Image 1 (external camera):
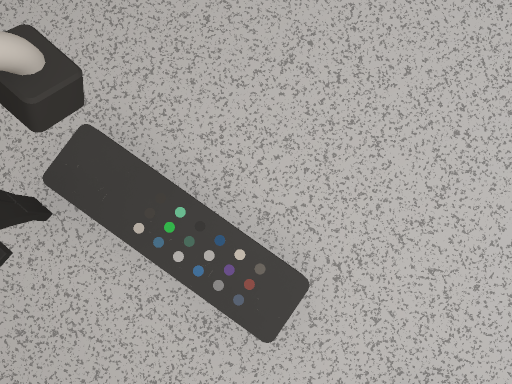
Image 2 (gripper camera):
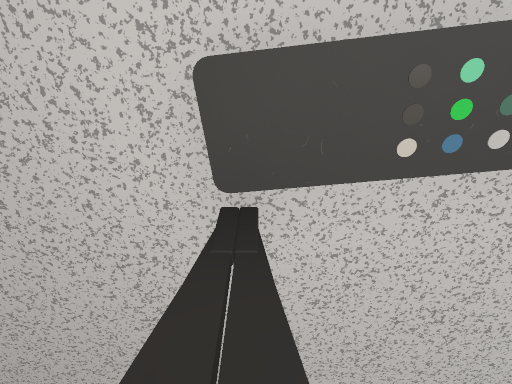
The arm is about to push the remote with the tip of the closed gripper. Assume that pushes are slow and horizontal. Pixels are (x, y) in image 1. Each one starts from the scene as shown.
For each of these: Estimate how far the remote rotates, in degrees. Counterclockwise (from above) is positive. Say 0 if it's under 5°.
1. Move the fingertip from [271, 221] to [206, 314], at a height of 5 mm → -33
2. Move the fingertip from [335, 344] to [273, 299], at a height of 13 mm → 0
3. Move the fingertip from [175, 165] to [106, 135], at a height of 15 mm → 0
